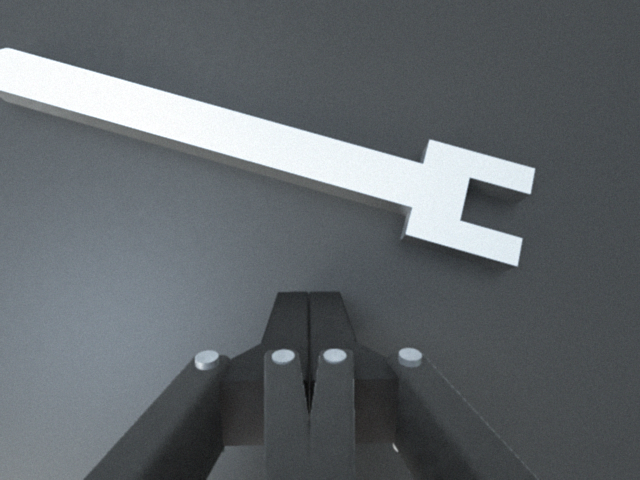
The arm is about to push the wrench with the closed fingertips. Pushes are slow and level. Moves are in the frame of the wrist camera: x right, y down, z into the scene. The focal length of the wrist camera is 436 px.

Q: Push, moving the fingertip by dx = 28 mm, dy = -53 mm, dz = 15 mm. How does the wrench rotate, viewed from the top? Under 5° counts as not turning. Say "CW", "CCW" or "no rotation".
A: CCW
